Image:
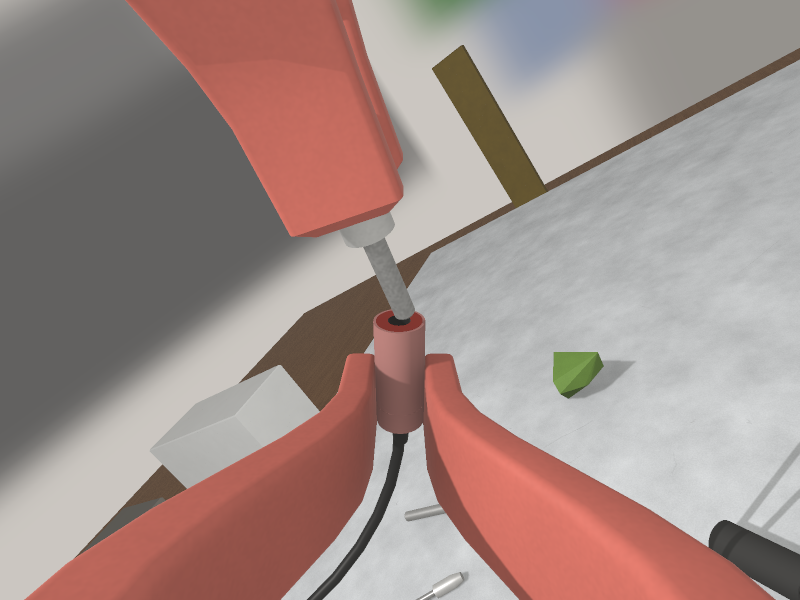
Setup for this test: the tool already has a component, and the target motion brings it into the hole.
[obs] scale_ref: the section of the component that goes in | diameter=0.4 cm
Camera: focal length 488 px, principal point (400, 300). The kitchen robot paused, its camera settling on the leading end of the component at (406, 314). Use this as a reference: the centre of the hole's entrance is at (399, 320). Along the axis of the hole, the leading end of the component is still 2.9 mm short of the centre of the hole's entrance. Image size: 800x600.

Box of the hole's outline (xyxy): [387, 315, 410, 325]
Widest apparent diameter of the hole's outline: 23 px
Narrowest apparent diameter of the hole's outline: 11 px
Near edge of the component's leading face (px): (406, 319)
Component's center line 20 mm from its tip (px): (365, 222)
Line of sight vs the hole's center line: 61.8°
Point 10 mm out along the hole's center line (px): (398, 272)
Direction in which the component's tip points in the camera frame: [0.34, 0.77, 0.53]
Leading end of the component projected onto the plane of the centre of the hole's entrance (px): (406, 328)

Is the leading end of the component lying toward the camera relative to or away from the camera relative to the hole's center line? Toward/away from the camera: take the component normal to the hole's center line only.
Toward

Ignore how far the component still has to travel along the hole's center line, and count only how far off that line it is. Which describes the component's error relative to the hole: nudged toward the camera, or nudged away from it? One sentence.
It's nudged toward the camera.

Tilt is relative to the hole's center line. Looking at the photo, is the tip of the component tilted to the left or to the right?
To the right.

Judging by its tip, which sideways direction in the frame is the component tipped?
Right

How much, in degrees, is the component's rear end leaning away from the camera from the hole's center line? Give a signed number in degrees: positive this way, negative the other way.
-8.7

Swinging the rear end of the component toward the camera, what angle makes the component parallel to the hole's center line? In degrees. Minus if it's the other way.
-8.7

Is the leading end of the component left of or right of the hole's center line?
Right
